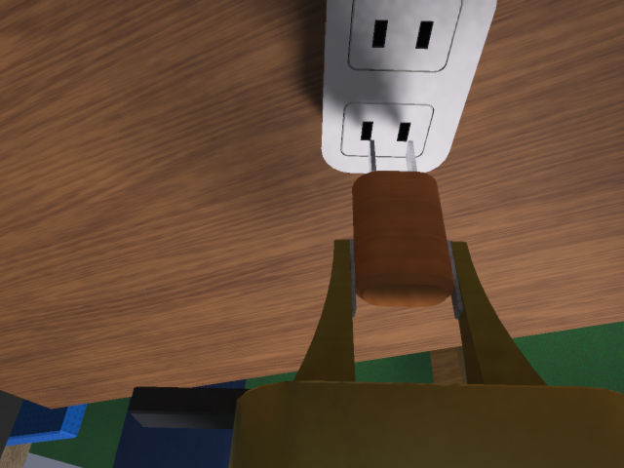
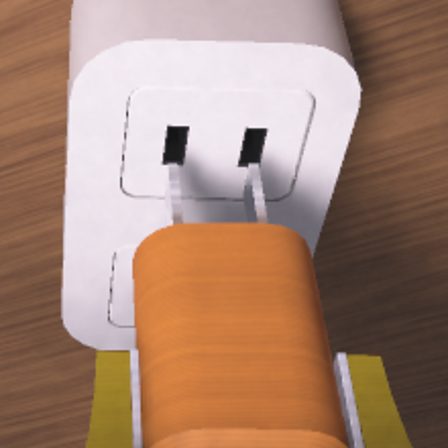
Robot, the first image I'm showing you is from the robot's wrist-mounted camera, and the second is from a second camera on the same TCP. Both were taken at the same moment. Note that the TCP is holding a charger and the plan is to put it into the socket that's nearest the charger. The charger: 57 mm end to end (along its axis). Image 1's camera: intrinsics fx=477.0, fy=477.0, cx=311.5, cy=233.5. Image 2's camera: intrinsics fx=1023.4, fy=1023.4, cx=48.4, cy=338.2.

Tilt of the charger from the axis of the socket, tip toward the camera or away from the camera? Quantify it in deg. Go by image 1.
toward, 1°
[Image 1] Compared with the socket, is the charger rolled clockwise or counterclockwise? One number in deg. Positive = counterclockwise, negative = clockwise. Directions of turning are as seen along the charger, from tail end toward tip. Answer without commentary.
+1
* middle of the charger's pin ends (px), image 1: (390, 146)
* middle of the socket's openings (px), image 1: (385, 131)
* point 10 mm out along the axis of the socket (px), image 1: (387, 151)
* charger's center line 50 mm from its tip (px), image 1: (402, 274)
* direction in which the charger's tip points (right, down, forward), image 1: [0.03, -0.80, 0.59]
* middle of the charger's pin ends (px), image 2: (210, 177)
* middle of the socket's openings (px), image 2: (213, 147)
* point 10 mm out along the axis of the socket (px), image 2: (218, 188)
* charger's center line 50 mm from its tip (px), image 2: (241, 434)
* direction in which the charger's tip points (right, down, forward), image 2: [0.02, -0.77, 0.64]
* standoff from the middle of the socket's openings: 7.5 mm
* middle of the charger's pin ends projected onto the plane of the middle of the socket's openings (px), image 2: (207, 146)
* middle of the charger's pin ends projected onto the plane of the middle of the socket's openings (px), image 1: (388, 131)
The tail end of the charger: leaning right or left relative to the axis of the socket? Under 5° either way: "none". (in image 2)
none
